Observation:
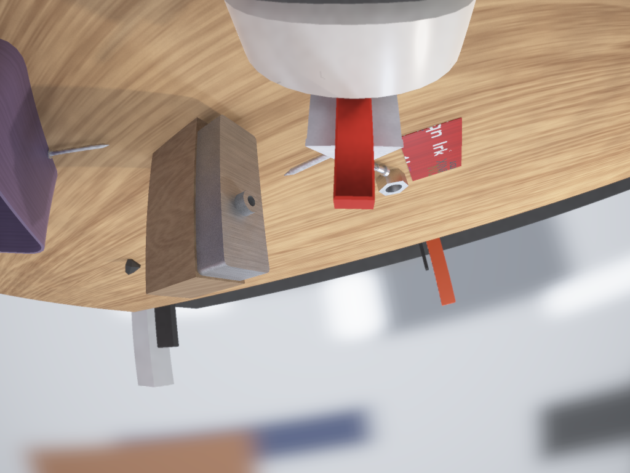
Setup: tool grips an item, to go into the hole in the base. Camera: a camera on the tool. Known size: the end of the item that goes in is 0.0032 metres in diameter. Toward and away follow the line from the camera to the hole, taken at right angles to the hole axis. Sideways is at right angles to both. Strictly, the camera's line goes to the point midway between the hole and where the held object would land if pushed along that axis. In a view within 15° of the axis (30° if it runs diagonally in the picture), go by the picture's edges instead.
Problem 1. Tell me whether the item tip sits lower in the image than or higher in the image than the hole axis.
higher
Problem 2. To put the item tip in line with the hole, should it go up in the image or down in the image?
down
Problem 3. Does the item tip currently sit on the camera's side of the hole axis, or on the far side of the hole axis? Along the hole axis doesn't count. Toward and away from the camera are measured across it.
far side
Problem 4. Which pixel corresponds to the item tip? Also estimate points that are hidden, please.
(284, 175)
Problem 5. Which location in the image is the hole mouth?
(251, 200)
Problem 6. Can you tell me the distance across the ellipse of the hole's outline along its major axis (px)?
11 px
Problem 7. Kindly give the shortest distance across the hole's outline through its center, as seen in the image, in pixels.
6 px
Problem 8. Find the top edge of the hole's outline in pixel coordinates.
(249, 195)
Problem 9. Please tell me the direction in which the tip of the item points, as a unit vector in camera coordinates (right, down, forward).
[-0.85, 0.30, 0.43]
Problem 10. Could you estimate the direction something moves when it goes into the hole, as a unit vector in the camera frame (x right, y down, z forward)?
[-0.86, 0.29, 0.43]
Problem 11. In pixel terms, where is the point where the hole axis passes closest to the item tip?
(285, 185)
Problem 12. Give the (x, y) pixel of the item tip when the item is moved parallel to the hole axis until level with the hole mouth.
(250, 191)
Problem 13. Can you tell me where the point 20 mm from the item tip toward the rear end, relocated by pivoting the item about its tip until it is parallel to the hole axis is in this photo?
(320, 158)
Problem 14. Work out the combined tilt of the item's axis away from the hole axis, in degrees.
0°
